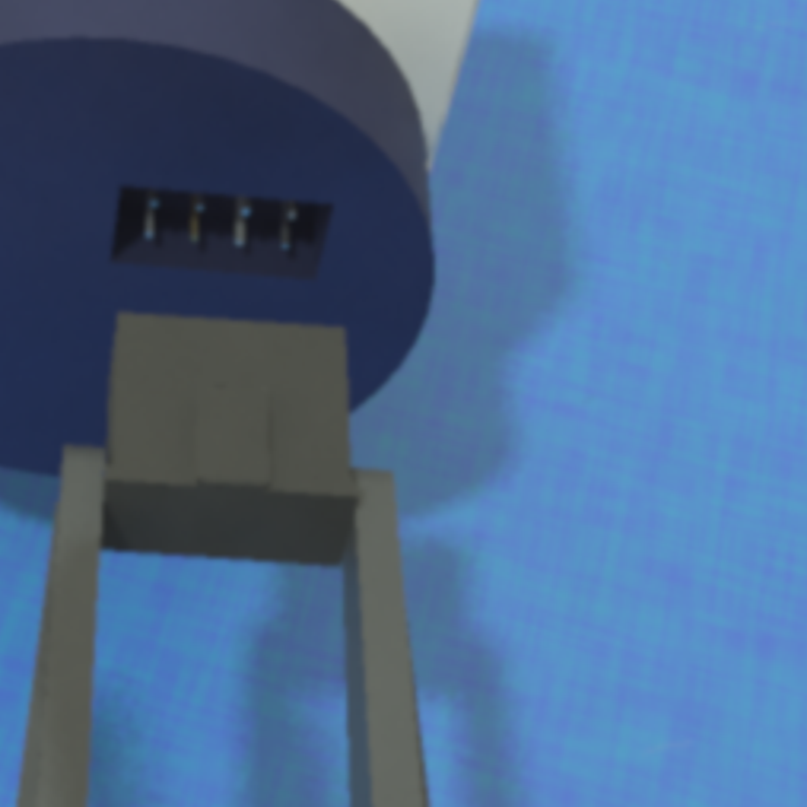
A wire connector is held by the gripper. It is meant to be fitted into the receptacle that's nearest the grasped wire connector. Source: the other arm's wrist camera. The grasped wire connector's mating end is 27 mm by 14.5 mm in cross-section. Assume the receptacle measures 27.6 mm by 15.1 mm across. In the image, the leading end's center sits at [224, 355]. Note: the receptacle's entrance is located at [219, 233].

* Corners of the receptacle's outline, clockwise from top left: [120, 185], [334, 204], [315, 280], [109, 262]
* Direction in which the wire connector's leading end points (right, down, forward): [0.06, -0.77, 0.63]
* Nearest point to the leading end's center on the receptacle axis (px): [218, 382]
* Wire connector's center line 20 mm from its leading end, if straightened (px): [223, 490]
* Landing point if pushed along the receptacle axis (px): [225, 206]
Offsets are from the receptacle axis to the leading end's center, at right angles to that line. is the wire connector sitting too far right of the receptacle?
yes
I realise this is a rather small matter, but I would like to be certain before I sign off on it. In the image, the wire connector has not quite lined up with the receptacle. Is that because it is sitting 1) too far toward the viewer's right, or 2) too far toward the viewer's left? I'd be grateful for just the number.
1
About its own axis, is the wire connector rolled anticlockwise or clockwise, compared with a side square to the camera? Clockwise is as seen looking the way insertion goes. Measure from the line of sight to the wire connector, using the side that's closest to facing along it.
Clockwise
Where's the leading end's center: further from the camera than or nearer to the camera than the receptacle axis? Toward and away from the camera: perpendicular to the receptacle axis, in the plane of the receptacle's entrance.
Nearer
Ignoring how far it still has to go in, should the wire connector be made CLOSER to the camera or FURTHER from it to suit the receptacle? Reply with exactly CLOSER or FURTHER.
FURTHER
